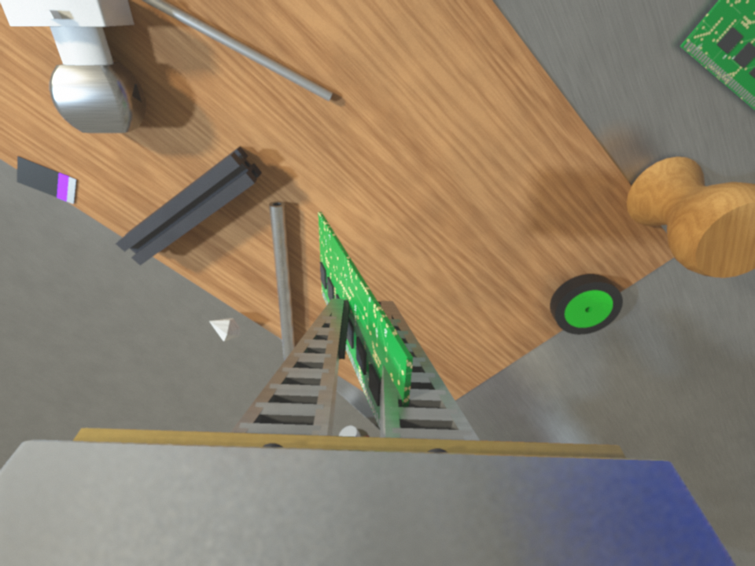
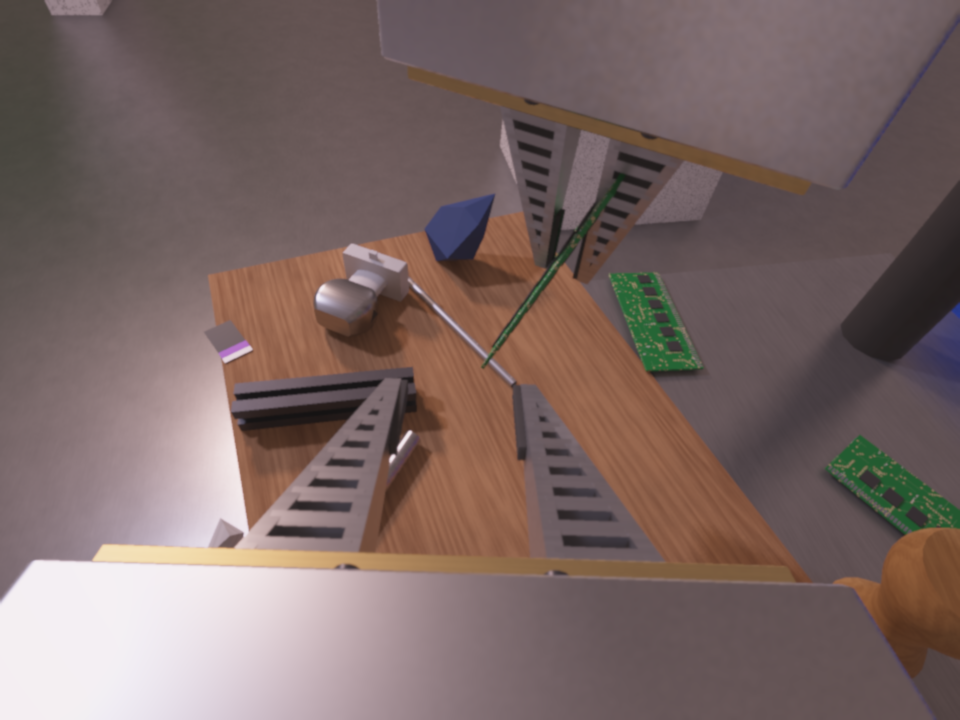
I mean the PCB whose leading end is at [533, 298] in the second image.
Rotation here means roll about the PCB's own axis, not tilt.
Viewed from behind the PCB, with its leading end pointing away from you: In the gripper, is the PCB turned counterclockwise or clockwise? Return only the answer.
counterclockwise
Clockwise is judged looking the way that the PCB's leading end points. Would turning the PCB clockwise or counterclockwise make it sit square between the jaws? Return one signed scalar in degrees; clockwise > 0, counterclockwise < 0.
18.7
